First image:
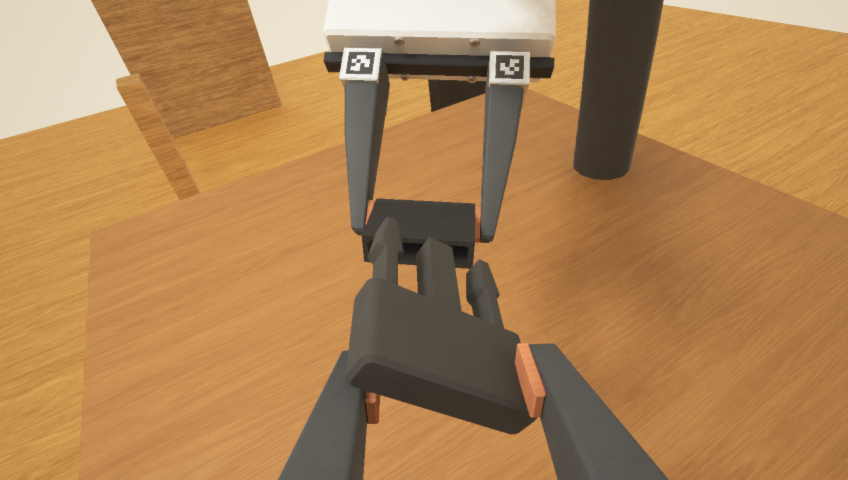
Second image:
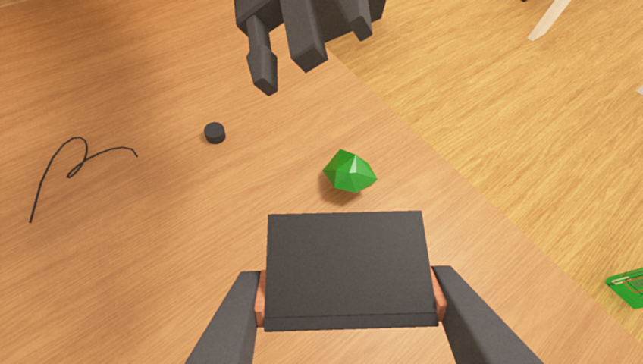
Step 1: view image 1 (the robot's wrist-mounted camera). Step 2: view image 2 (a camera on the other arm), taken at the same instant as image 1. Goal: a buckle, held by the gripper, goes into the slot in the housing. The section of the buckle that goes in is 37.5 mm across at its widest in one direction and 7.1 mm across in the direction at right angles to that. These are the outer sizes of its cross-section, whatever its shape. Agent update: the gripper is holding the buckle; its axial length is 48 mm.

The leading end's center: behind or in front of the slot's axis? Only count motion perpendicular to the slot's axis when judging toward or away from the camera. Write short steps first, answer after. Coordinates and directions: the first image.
The first image: leading end at [433, 249], slot at [417, 252]
The second image: leading end at [310, 60], slot at [343, 218]
Let g be the gap along the axis, d the offset away from the first image's camera, and s the offset to the right in the first image
s ≈ 5.0 mm
In the first image it looks -1.6 mm out along the axis: 0.59 g + 0.81 d - 0.02 s = -1.6
In the second image it looks 41.7 mm out along the axis: 0.96 g - 0.28 d - 0.01 s = 41.7
Solving: g = 35.4 mm, d = -27.7 mm
So: In front
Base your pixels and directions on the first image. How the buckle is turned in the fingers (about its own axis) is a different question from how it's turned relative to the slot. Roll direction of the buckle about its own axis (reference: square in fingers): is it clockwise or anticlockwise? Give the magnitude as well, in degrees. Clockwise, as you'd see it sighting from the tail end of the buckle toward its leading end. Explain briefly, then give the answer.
Across its leading end, its midline runs from [380, 225] to [482, 271]
Square in the fingers, that would run from [373, 251] to [493, 248]
So it's rolled about 31° clockwise
So: Clockwise, 31°
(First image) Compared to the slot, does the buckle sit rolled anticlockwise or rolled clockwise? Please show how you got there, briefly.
Across its leading end, its midline runs from [380, 225] to [482, 271]
Matched to the slot, that would run from [373, 251] to [493, 248]
So it's rolled about 31° clockwise
So: Clockwise
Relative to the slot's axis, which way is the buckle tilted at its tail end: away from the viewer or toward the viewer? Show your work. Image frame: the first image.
If it were straight, the buckle would be seen about 36° from end-on
It's seen about 39° from end-on
Its tail end leans 39 - 36 = 3° away from the viewer, so its leading end points toward the viewer
So: Away
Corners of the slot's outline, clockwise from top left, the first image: [367, 240], [469, 246], [467, 264], [368, 258]
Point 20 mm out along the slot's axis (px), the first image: [411, 285]
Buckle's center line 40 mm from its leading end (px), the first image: [445, 369]
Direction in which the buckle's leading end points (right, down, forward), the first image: [-0.04, -0.61, 0.79]
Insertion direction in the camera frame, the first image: [0.10, -0.56, 0.82]
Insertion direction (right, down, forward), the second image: [0.03, 0.92, -0.39]
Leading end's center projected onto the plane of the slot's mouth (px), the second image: [312, 184]
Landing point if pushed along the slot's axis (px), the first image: [442, 191]
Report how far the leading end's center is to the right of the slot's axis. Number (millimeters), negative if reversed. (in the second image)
-7.4
